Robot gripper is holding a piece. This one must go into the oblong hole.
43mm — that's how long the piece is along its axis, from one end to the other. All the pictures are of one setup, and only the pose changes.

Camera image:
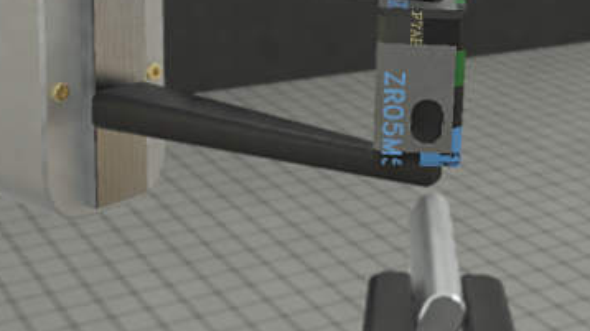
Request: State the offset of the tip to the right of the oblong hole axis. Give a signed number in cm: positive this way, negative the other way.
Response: -0.2
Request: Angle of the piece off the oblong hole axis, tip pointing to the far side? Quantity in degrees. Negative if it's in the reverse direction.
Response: +2

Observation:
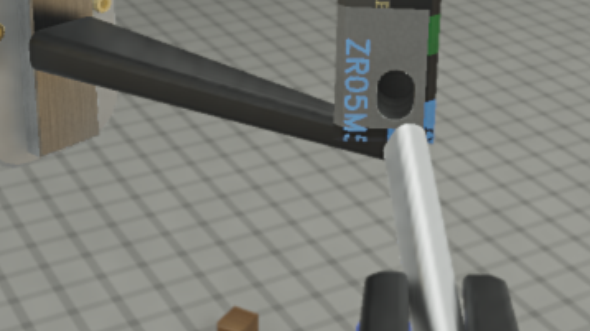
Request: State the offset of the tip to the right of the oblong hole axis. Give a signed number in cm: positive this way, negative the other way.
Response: +0.1
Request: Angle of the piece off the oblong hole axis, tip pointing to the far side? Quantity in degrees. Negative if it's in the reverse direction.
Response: -18

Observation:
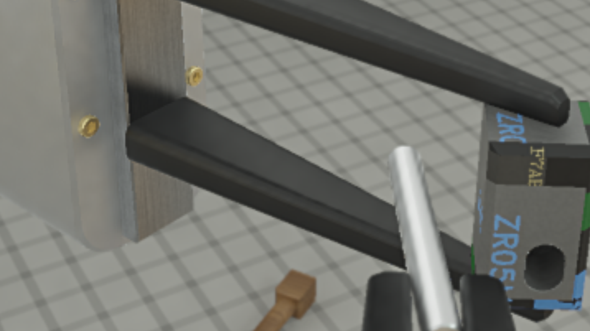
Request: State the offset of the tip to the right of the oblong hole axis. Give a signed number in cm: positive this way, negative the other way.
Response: -2.2
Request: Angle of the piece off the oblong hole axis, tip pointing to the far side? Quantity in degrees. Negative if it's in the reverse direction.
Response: -1

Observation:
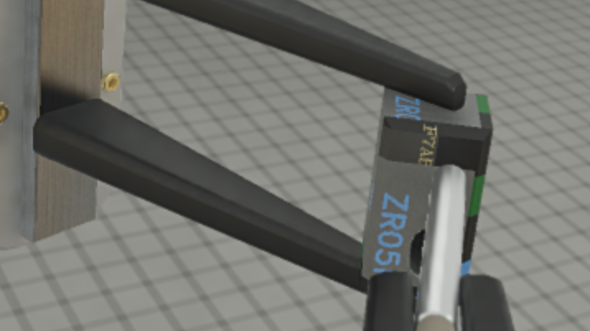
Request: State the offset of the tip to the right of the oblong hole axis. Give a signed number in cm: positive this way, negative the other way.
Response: +0.4
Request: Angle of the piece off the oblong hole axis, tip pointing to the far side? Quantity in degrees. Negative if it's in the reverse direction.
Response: +1

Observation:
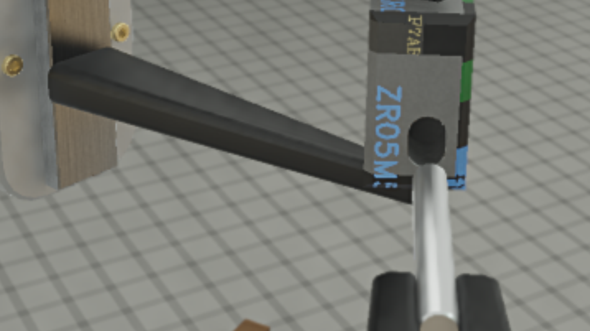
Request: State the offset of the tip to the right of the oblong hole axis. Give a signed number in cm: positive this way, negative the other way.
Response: 0.0
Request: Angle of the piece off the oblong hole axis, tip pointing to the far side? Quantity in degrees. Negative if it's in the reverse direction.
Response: 0

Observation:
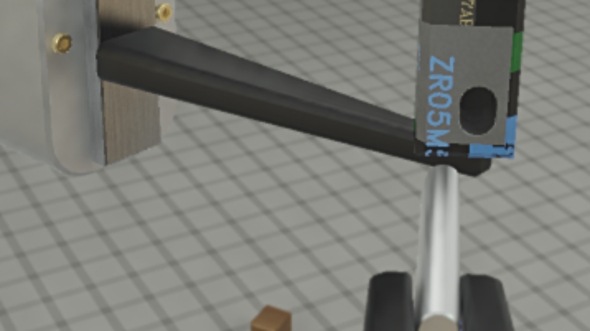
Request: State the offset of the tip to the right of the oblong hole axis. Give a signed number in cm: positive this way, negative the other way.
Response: -0.8
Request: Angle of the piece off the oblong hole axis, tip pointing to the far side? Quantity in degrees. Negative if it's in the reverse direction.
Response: +1

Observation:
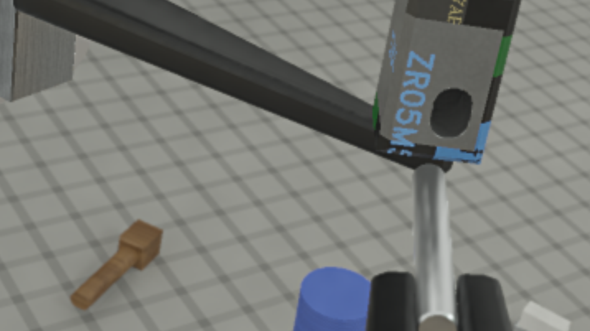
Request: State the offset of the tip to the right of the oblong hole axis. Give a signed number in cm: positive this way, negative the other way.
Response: -0.6
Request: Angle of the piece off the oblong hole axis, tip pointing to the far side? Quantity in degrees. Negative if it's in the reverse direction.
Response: +6

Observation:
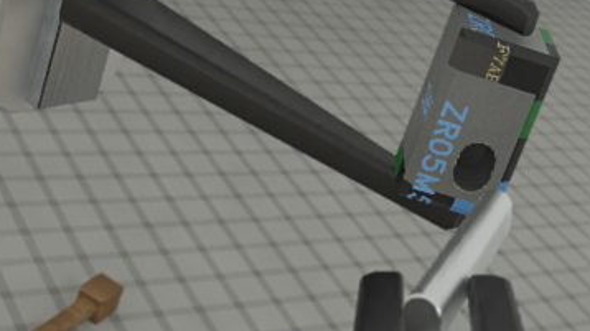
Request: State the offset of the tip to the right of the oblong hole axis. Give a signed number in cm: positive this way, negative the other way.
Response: +0.2
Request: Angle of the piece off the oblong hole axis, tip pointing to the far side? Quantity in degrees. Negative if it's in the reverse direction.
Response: +12
